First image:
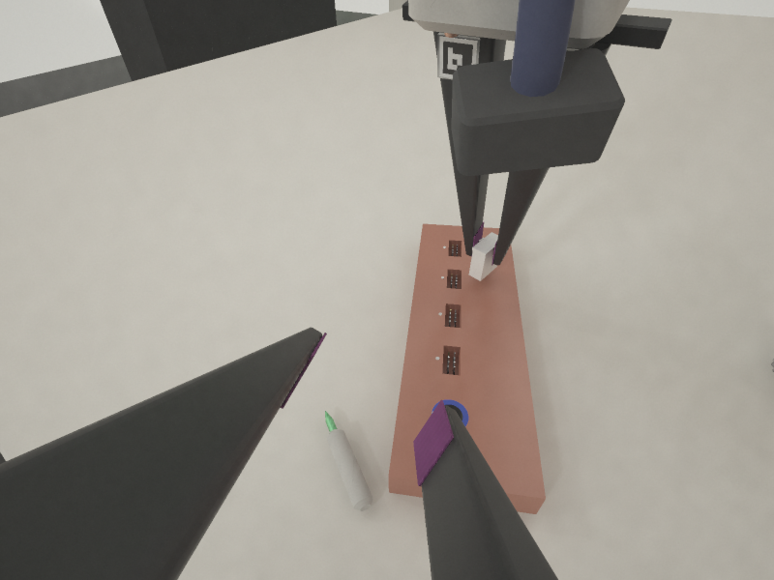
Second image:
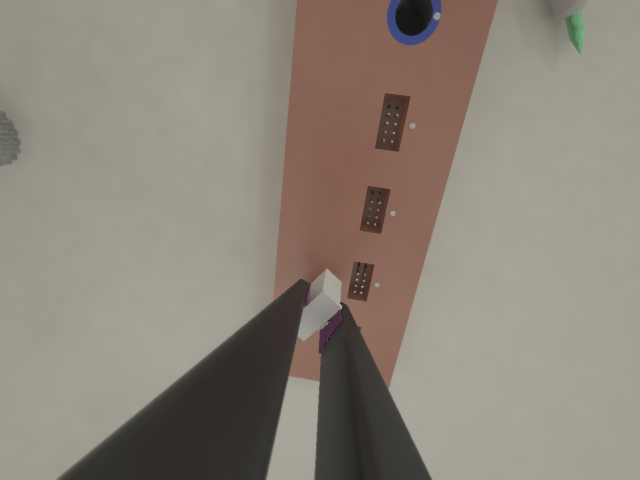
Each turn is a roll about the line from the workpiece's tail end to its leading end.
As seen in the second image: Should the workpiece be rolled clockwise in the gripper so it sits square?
No
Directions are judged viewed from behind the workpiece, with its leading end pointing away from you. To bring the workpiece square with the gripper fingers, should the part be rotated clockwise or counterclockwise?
Counterclockwise
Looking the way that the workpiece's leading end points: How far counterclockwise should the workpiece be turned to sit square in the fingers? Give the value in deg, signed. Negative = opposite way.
13
